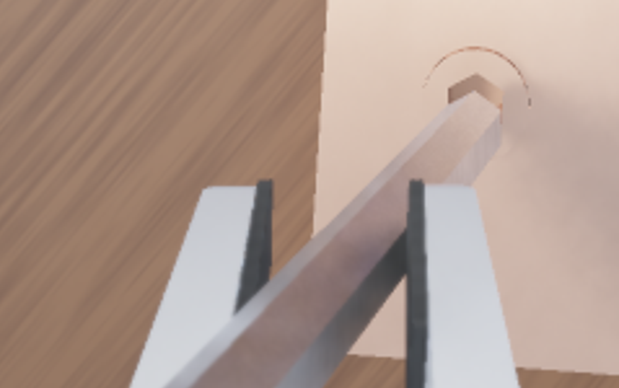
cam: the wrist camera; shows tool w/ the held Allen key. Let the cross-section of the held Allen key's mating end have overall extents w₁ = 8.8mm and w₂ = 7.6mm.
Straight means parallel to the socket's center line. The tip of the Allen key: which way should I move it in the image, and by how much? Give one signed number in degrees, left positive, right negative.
12°
